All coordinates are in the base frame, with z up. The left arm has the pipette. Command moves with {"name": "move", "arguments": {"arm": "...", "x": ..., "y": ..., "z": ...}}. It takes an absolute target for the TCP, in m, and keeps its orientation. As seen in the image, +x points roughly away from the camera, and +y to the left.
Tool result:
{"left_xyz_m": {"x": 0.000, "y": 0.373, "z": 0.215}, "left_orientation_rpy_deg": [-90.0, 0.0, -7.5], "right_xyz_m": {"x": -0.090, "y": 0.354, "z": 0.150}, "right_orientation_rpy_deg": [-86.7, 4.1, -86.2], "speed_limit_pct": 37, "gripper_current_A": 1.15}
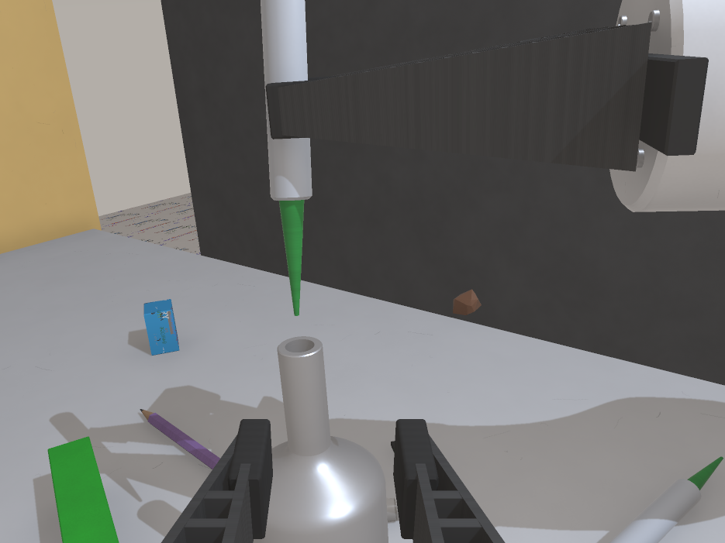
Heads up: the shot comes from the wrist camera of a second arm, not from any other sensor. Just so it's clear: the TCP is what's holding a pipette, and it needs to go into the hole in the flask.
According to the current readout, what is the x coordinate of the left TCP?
0.000 m
